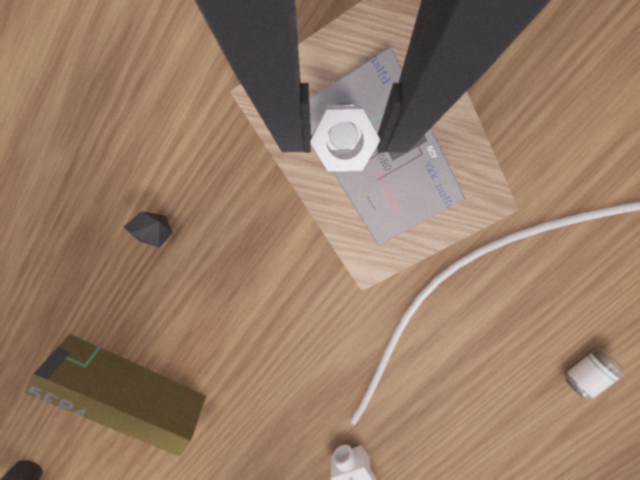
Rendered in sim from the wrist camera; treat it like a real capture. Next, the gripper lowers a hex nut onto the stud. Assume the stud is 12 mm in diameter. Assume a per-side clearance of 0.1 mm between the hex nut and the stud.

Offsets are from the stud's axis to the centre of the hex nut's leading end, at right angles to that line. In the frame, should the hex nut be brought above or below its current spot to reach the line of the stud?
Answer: Below

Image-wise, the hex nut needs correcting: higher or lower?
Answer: Lower

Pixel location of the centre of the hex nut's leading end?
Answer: [343, 135]

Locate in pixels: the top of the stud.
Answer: [343, 135]

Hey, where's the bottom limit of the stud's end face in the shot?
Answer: [343, 150]

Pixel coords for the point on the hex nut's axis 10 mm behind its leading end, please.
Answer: [345, 141]

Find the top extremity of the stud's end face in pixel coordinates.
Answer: [343, 120]

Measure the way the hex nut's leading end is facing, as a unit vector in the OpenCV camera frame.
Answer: [0.00, -0.41, 0.91]

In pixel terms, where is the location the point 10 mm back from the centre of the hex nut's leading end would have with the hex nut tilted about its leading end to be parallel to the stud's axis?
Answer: [345, 141]
